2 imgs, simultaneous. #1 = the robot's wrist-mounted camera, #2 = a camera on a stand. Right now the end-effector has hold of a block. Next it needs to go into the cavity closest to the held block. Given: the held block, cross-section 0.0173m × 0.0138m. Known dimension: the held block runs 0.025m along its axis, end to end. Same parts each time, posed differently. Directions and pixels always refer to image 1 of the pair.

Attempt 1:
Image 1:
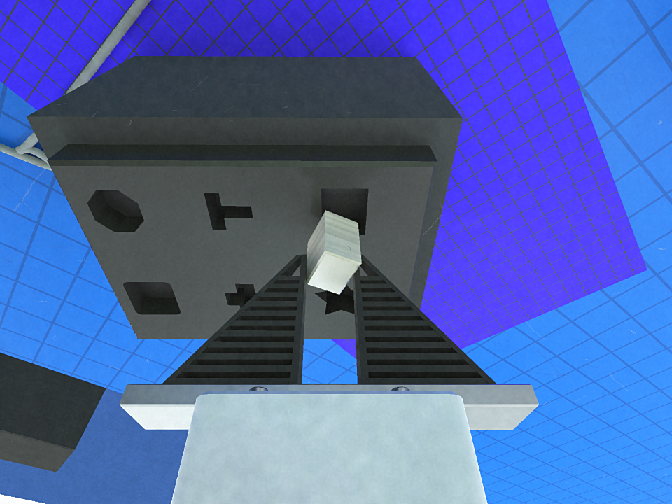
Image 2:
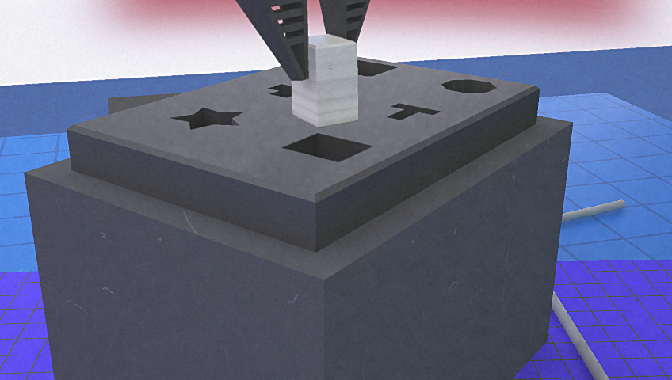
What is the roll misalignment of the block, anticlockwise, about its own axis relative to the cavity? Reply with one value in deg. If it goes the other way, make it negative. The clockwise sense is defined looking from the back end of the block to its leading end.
-25
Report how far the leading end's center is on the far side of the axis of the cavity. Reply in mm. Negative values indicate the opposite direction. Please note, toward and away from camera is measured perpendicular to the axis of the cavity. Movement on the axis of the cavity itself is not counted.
4.4
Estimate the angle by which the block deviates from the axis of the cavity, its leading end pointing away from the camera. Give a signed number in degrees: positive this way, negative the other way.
-2
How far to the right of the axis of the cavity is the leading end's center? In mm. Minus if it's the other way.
-4.9
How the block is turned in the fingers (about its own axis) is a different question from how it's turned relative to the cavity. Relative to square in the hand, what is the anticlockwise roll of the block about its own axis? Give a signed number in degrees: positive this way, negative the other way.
-25
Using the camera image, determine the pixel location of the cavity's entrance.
[344, 212]
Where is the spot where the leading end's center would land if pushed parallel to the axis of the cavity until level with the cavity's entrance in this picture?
[332, 221]
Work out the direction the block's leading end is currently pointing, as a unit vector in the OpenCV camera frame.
[0.00, -0.66, 0.75]

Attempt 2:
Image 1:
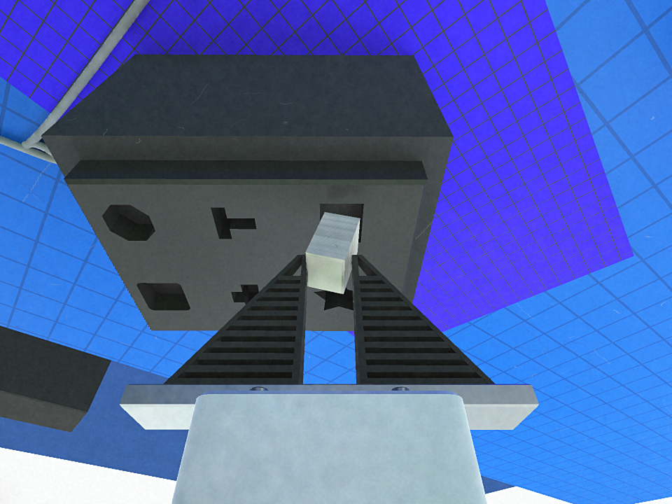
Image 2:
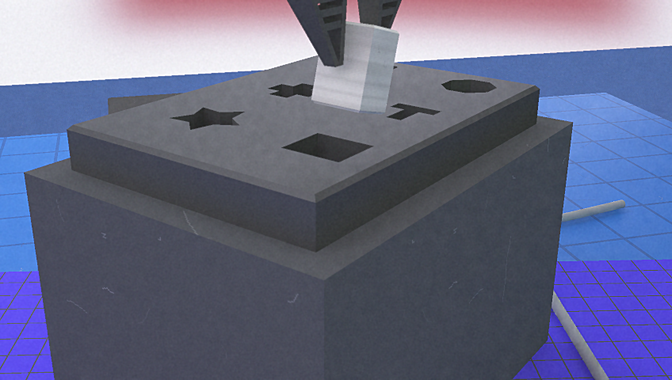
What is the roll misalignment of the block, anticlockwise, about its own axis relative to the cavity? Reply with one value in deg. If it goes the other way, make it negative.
0
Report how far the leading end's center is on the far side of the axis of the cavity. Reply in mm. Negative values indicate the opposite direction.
-7.4
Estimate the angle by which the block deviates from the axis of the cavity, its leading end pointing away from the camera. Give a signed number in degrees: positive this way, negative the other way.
1
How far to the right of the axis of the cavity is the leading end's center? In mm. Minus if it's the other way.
0.3
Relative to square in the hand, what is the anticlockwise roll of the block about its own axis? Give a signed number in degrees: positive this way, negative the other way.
0
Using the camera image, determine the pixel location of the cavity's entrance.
[341, 224]
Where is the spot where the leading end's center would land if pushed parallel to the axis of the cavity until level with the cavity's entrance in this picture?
[341, 210]
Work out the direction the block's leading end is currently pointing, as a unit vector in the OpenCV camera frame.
[0.27, -0.67, 0.70]

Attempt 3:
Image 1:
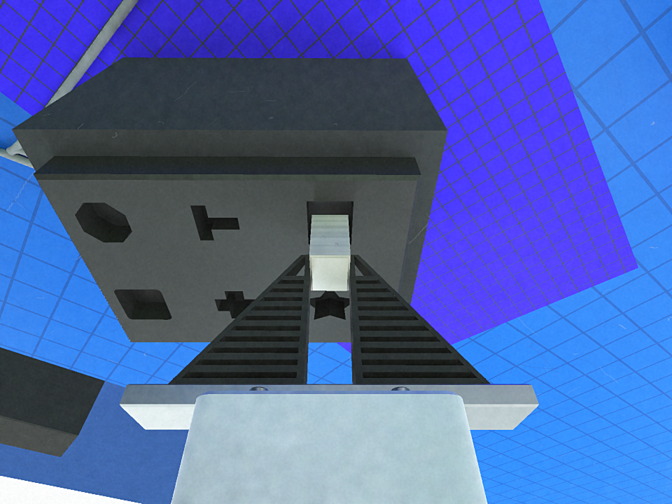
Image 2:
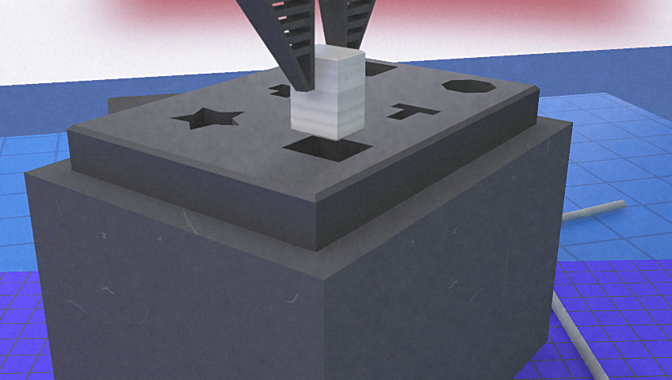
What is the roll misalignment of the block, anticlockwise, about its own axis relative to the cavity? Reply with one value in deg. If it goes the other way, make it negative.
0
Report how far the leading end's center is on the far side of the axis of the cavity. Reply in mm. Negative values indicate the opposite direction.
0.0
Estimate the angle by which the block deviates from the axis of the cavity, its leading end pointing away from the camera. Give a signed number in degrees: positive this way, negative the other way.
0
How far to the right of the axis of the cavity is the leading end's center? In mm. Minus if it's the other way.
0.0
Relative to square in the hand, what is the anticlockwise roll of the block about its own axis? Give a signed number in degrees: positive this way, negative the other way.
0
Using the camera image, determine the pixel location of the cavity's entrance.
[329, 223]
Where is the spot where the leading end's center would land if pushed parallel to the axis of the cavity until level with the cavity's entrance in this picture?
[329, 223]
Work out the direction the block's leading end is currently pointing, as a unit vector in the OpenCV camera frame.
[0.00, -0.66, 0.75]

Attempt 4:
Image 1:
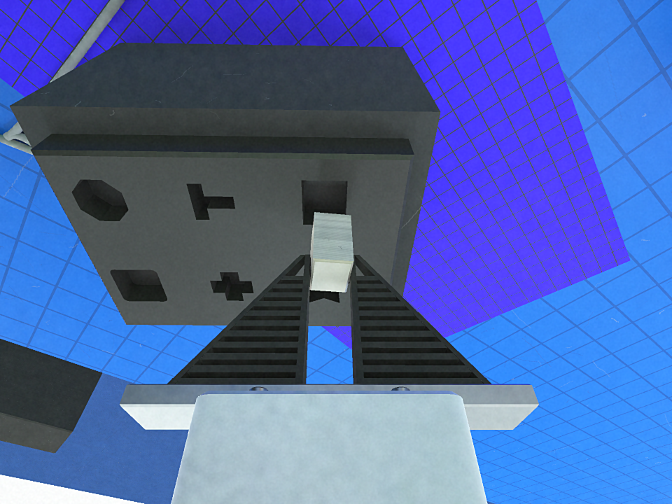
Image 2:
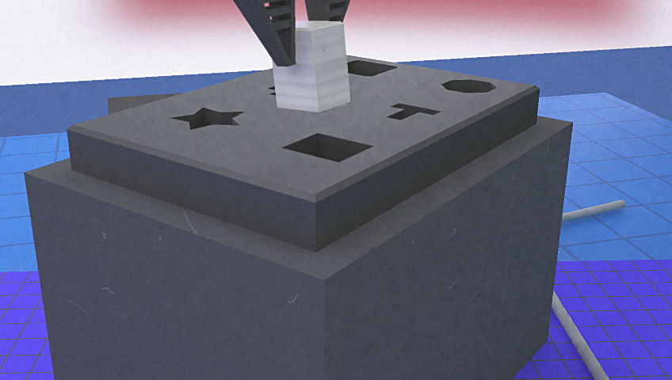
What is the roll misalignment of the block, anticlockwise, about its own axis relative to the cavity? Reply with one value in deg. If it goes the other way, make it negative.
-6
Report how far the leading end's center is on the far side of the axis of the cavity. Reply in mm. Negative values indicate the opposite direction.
3.3
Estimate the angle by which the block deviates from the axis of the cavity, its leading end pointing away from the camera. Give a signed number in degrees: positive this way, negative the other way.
-6
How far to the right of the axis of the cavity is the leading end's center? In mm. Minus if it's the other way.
2.4
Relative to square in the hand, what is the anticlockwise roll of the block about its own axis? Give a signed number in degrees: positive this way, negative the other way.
-7
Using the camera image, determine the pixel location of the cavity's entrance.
[324, 203]
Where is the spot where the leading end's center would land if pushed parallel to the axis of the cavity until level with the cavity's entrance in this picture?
[330, 210]
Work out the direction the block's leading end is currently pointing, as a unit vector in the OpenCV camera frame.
[-0.01, -0.74, 0.67]

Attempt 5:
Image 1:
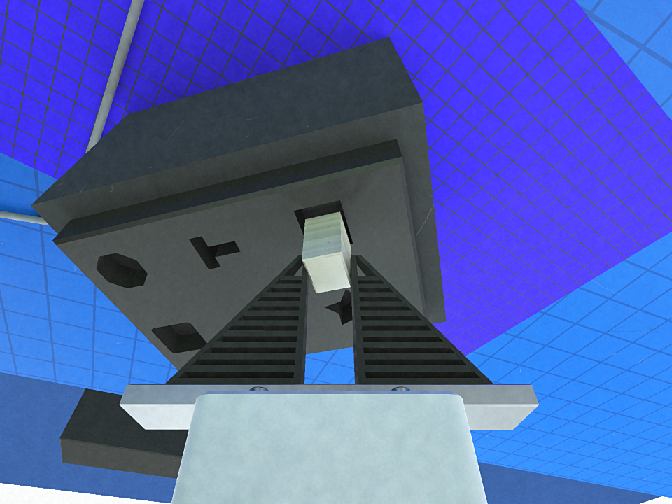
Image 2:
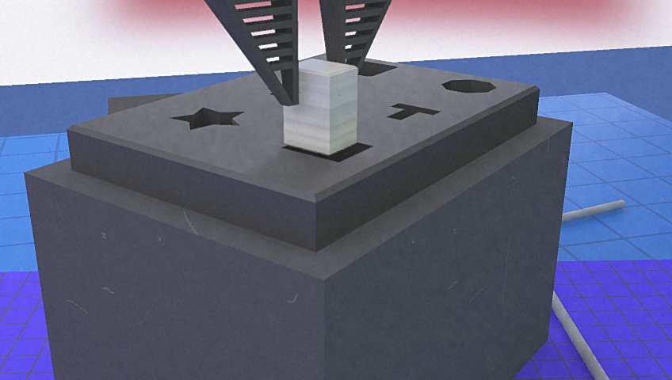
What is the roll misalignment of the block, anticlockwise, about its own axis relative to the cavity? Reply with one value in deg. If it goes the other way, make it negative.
0
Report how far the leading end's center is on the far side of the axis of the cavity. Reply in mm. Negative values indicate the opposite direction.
1.6
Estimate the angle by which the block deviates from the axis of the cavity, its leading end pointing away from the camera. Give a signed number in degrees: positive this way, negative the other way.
0
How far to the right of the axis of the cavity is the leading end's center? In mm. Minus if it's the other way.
1.6
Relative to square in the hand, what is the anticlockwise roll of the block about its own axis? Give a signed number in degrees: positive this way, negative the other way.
15
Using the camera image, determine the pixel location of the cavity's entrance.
[324, 227]
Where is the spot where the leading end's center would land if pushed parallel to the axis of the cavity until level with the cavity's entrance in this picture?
[328, 230]
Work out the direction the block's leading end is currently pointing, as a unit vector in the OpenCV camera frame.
[0.00, -0.66, 0.75]

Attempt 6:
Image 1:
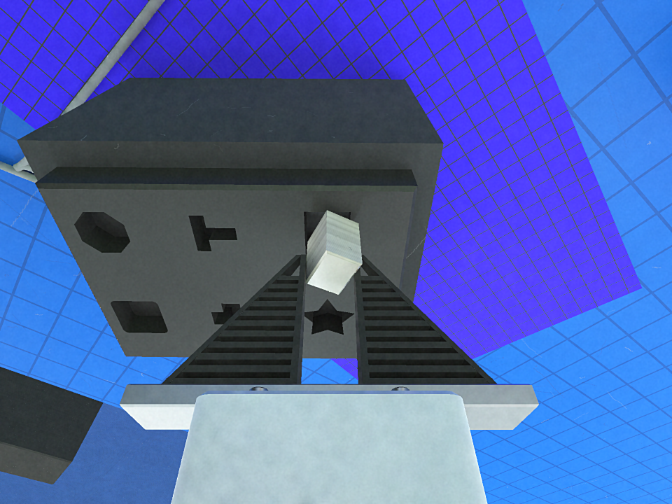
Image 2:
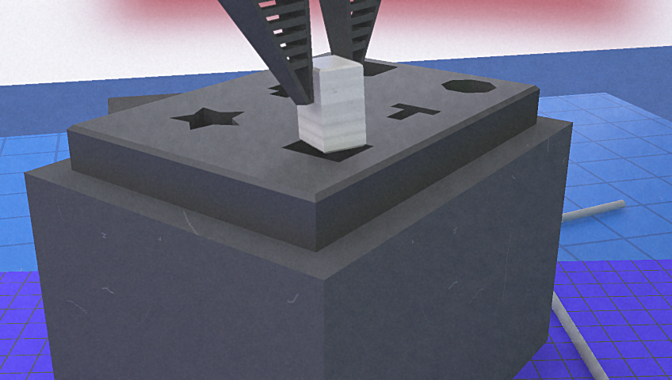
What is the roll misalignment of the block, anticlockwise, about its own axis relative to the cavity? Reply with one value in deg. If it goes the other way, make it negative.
-27
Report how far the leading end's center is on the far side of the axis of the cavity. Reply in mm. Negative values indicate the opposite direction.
-3.4
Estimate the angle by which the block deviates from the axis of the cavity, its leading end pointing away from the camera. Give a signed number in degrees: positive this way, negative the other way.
-4
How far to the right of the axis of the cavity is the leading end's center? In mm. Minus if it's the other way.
2.1
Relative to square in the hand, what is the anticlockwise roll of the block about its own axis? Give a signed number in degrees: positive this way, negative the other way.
-27
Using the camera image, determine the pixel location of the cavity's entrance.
[327, 235]
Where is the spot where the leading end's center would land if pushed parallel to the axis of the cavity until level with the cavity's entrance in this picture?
[332, 228]
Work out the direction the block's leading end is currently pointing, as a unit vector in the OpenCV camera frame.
[0.00, -0.66, 0.75]
